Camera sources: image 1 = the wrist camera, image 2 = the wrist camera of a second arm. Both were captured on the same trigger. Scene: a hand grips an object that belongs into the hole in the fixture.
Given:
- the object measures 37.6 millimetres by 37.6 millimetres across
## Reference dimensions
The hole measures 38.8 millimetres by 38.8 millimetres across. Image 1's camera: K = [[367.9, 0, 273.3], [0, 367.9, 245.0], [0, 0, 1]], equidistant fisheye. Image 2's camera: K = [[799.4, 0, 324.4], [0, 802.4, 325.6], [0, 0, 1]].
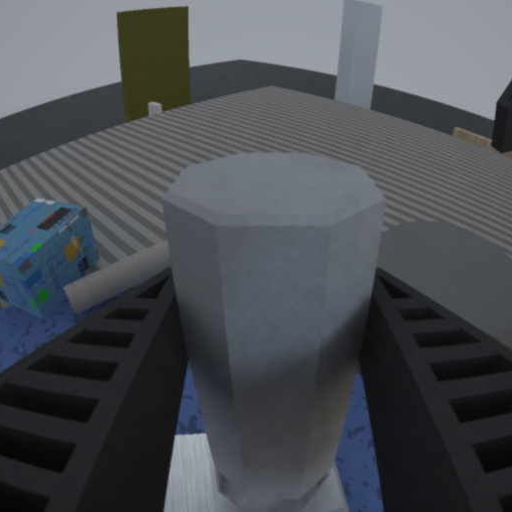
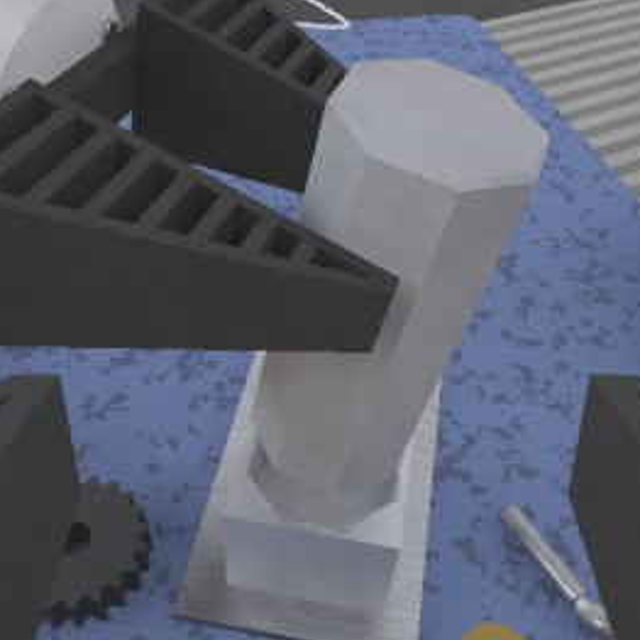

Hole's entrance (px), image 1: (270, 464)
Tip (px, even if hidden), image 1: (273, 450)
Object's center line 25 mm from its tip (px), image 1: (273, 408)
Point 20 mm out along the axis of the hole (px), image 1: (272, 444)
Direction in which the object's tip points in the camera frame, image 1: [0.00, 0.88, 0.47]
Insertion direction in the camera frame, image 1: [-0.04, 0.80, 0.60]
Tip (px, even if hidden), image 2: (329, 427)
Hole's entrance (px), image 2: (326, 459)
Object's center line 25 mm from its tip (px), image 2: (352, 363)
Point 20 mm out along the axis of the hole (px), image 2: (331, 412)
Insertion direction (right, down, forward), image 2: [-0.06, 0.70, 0.71]
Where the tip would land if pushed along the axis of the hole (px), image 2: (325, 460)
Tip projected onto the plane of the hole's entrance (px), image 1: (272, 464)
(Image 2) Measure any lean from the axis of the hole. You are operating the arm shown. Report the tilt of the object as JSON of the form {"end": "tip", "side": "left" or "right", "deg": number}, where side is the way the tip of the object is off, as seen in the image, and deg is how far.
{"end": "tip", "side": "left", "deg": 9}
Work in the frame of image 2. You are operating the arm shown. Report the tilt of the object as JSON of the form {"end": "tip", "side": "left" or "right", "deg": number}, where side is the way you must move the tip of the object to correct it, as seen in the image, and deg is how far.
{"end": "tip", "side": "right", "deg": 9}
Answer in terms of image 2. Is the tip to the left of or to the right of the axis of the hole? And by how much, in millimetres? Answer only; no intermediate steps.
0 mm
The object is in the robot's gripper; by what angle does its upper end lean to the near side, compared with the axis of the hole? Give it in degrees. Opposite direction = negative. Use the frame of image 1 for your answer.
-8
